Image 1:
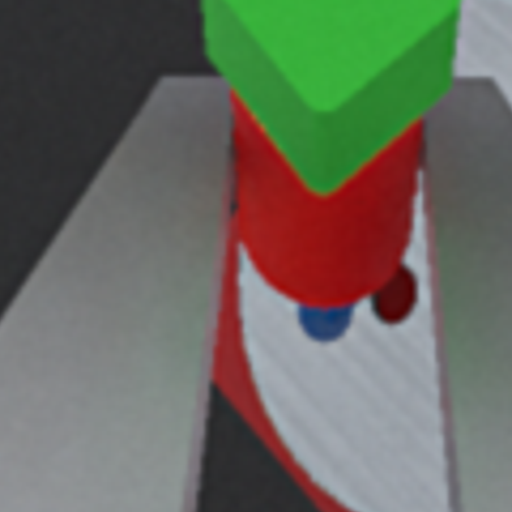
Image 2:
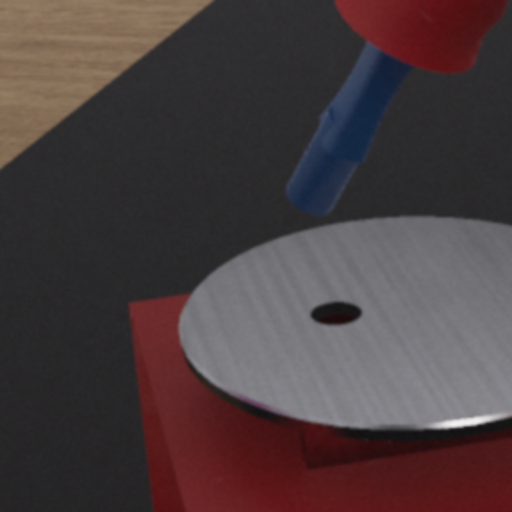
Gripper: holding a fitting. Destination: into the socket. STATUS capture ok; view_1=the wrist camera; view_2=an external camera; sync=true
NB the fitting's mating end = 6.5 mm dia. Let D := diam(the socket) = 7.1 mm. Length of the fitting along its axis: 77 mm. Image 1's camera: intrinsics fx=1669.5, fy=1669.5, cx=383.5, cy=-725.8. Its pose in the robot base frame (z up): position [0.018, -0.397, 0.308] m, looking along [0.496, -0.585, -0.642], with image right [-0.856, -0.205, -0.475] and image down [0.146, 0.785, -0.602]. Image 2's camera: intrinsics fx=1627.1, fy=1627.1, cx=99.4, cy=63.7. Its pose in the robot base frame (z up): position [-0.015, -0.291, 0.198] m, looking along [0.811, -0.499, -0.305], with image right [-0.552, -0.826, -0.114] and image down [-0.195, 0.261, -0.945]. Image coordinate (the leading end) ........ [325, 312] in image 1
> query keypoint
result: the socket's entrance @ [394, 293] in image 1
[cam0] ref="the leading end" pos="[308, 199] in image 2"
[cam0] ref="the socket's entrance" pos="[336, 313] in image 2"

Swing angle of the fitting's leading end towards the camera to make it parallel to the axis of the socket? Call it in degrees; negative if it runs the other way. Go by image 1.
25

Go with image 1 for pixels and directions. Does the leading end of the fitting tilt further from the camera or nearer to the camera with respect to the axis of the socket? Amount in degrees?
25 degrees further

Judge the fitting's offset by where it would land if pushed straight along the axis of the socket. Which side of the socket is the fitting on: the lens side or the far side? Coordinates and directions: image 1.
the lens side

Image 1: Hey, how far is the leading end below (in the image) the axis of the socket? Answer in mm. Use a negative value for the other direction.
5
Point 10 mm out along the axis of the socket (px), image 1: [355, 276]
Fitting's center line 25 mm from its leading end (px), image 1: [326, 223]
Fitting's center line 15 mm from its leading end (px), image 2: [358, 110]
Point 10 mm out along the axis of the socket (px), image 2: [330, 246]
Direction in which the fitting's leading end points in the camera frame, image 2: [-0.35, 0.79, 0.51]
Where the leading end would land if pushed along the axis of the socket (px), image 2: [319, 332]
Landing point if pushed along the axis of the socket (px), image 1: [402, 344]

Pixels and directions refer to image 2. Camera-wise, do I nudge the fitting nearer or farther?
farther
